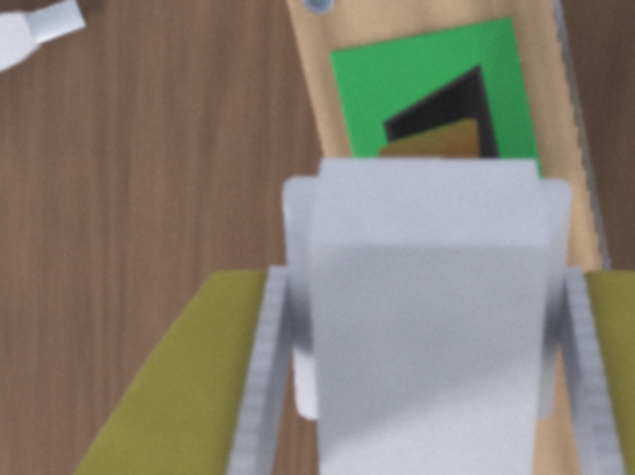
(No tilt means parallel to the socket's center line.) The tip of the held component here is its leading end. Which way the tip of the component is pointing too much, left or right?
It points too much to the left.
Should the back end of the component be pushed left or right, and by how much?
Left, 10°
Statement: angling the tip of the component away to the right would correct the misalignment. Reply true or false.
true
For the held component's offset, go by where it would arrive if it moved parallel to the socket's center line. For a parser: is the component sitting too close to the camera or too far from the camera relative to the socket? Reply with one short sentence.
It is too close to the camera.
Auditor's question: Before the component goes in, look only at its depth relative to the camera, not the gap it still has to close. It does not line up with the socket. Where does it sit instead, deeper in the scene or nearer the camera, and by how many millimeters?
Nearer the camera, 3.0 mm
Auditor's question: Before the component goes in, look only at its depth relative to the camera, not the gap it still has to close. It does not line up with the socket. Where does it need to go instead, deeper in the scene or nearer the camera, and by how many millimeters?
Deeper in the scene, 3.0 mm
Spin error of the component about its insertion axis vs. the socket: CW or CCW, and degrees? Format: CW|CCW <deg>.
CW 14
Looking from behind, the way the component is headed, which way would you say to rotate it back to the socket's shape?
Counterclockwise.
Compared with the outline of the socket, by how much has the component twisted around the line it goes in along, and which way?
Clockwise, 14°.
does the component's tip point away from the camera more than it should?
no
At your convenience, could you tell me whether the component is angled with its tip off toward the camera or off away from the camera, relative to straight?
Toward
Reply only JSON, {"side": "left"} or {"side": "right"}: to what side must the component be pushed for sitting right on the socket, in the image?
{"side": "right"}
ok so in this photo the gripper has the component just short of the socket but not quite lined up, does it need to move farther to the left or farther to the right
farther to the right
